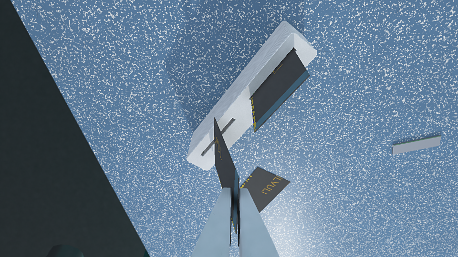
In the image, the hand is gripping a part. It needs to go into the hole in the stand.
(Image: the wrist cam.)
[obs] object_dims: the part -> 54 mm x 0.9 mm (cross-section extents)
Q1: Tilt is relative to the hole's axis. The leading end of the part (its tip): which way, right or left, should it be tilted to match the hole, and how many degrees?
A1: Right, 14°
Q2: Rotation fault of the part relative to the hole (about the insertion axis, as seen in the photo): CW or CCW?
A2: CCW
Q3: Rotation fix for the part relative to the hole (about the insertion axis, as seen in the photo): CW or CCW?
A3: CW
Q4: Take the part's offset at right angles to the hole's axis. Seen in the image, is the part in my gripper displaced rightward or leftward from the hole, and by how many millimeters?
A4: Leftward, 1.7 mm
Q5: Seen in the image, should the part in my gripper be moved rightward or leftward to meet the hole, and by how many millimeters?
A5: Rightward, 1.7 mm
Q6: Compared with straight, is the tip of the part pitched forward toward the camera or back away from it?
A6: The tip is pitched back away from the camera.
